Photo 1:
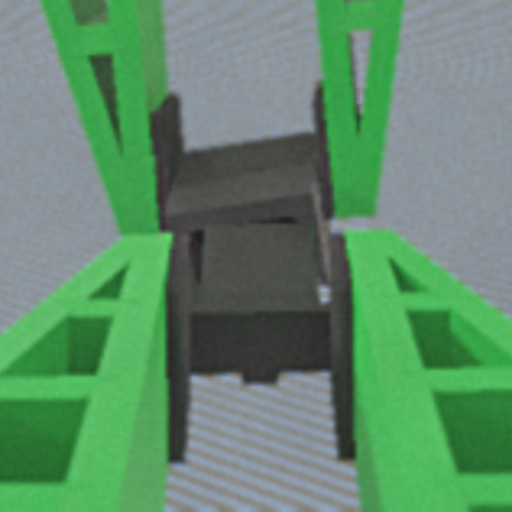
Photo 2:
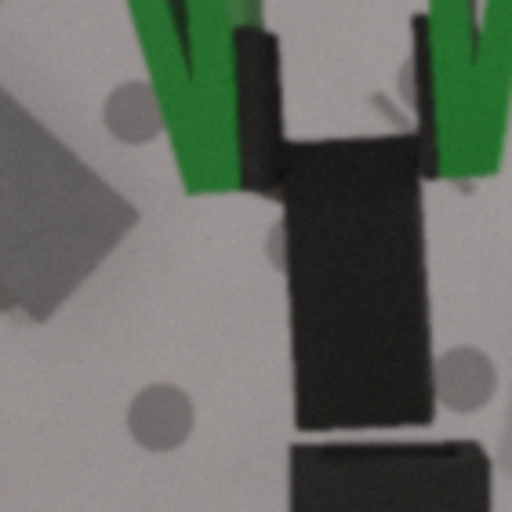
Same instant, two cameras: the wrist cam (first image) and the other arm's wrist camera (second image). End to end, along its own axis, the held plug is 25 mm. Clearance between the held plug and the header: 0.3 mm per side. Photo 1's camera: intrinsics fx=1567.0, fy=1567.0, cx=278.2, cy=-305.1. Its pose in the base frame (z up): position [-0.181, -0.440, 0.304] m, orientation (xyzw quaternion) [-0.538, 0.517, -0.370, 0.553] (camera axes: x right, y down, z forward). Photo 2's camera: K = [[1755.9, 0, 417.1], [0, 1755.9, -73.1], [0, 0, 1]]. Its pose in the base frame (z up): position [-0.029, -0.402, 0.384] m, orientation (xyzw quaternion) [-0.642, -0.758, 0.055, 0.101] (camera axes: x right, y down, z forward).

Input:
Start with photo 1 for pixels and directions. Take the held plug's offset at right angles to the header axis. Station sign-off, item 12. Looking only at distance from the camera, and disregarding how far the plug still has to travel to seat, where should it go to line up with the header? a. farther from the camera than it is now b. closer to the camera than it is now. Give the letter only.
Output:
a
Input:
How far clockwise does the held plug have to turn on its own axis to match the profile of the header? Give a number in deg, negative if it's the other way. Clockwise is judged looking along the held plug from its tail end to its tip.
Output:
-9
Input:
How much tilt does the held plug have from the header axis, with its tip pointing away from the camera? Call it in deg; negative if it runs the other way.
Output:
1
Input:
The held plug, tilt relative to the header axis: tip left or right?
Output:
left
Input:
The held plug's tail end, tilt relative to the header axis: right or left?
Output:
right
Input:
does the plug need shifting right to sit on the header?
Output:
no
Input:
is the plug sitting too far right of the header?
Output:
yes
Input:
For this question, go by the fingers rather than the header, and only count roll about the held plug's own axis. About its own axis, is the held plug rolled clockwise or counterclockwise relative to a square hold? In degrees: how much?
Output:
0°
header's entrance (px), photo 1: x=245, y=250
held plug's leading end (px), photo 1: x=258, y=247
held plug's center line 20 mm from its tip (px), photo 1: x=259, y=321
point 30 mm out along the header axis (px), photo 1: x=224, y=371
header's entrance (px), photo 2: x=387, y=451
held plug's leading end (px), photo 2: x=367, y=424
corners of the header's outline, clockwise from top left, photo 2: x=314, y=446, x=455, y=444, x=462, y=457, x=316, y=459
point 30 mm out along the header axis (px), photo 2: x=387, y=108
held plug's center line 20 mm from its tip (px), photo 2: x=353, y=193
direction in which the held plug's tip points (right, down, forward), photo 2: [0.06, 0.99, -0.11]
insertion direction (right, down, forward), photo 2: [0.00, 0.99, -0.12]
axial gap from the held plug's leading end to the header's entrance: 0.0025 m
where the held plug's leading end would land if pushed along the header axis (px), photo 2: x=366, y=454
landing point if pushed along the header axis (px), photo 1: x=260, y=239
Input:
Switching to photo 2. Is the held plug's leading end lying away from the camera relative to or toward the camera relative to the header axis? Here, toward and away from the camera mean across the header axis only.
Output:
toward
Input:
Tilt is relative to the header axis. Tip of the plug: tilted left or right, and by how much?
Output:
Right by 4°
